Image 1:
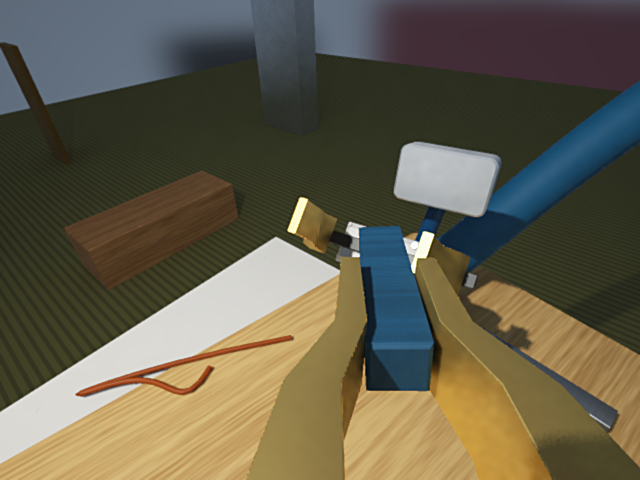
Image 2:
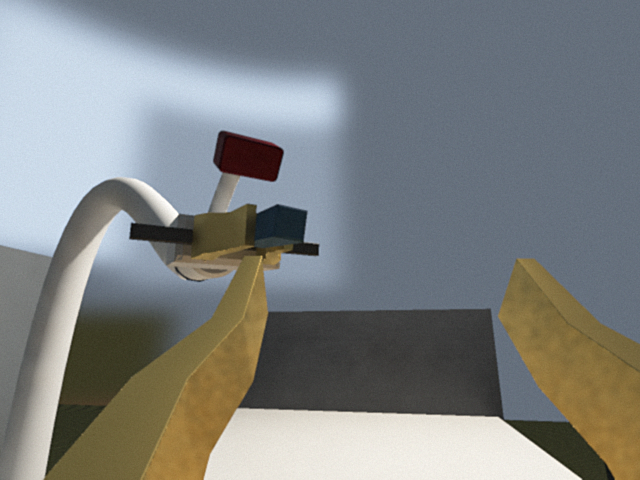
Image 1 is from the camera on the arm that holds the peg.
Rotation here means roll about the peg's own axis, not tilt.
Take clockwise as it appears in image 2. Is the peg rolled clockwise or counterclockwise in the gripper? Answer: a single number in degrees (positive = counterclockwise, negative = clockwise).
-4
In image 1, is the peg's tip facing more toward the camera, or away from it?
Away
